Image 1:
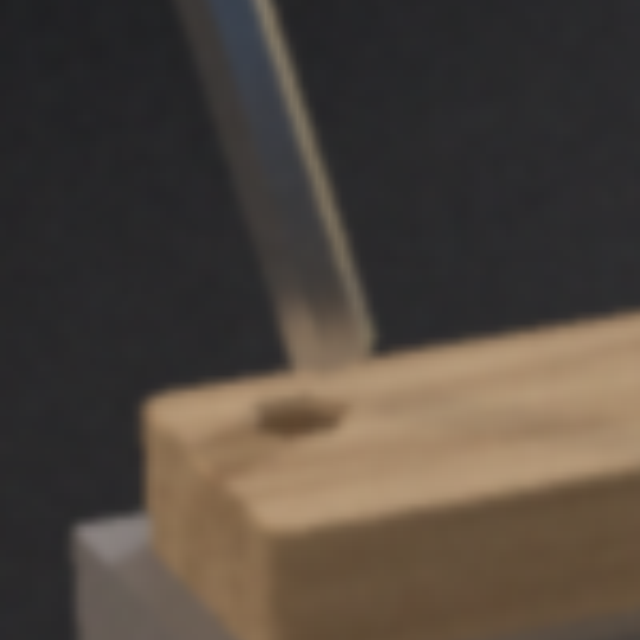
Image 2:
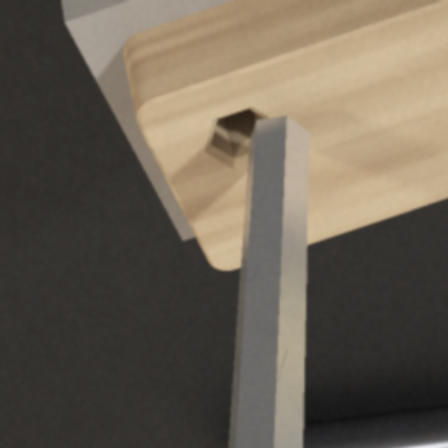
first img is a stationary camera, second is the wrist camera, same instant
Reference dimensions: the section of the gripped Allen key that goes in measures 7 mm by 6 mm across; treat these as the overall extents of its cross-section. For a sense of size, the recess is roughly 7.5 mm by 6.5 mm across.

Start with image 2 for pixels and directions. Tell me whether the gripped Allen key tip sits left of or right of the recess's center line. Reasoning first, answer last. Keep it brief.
Tip at [279, 135], recess at [242, 138]
Gap along the axis ≈ 3.6 mm
Pushed straight in, it lands at [272, 114]
Its miss has a component of 35.6 px right
Scale that way ≈ 8.71 px/mm
Offset = 35.6 / 8.71 = 4.1 mm
So: right
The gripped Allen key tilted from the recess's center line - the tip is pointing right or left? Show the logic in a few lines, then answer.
Tip at [279, 135]
30 mm back along its center line: [269, 359]
If it were straight, that would be at [346, 347]
The difference has a component of 77.8 px left
At about 10.5 px/mm, that's 77.8 / 10.5 = 7.4 mm
Its back end leans asin(7.4 / 30) = 14° that way, so its tip points right
So: right
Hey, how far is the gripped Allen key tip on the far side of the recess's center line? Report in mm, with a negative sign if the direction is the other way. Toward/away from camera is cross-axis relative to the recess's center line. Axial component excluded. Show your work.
Image 2: tip at [279, 135], recess at [242, 138]
Image 1: tip at [335, 356], recess at [296, 415]
Let g be the gap along the axis, d the offset away from image 2's camera, and s the offset to the right in image 2
s ≈ 4.1 mm
In image 2 it looks 0.7 mm out along the axis: 0.68 g + 0.73 d - 0.02 s = 0.7
In image 1 it looks 4.6 mm out along the axis: 0.93 g - 0.36 d + 0.11 s = 4.6
Solving: g = 3.6 mm, d = -2.3 mm
So: -2.3
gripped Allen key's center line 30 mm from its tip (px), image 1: [229, 22]
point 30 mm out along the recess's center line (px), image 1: [282, 59]
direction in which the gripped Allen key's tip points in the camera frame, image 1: [0.19, 0.88, 0.44]
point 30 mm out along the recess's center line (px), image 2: [301, 343]
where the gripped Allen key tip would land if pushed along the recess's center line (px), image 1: [337, 398]
